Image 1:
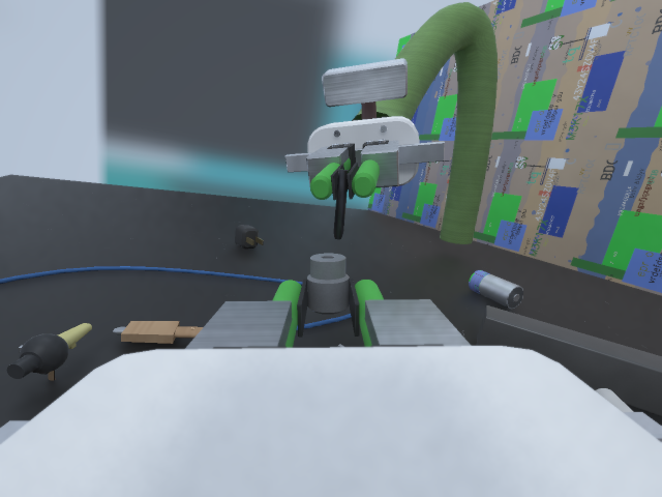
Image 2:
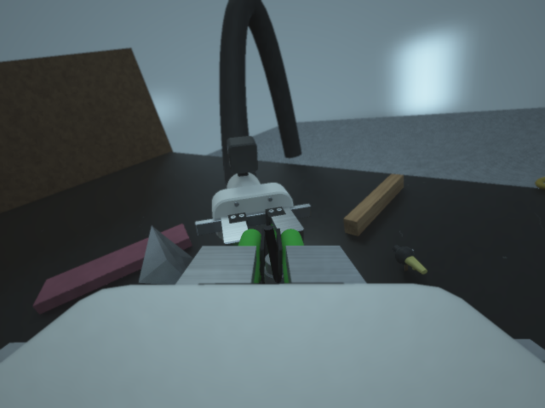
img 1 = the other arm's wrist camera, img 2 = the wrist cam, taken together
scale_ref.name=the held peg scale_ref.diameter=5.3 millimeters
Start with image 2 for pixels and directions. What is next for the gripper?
Swing the held peg's rear end 6° right and 4° toward the camera, pivoting on its tip. Shift the held peg 26.1 mm away from the camera. Then guide it straight in.

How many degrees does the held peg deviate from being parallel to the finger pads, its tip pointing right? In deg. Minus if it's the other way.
9

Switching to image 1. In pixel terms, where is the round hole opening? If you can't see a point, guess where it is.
(327, 256)

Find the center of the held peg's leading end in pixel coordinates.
(337, 238)

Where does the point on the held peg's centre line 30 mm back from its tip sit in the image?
(343, 180)

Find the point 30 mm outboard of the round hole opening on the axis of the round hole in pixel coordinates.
(327, 188)

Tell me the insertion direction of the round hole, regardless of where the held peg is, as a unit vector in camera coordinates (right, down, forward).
[0.01, 0.98, 0.20]

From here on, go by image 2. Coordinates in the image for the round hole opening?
(276, 258)

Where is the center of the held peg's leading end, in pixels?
(278, 280)

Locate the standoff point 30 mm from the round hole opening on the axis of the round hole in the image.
(274, 220)

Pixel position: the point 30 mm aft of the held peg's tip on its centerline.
(270, 236)

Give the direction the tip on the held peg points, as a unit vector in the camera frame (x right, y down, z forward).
[0.15, 0.92, 0.37]

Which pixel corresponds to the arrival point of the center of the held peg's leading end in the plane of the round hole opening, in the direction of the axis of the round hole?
(278, 286)

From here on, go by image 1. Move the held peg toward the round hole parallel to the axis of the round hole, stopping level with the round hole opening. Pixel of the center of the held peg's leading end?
(338, 245)
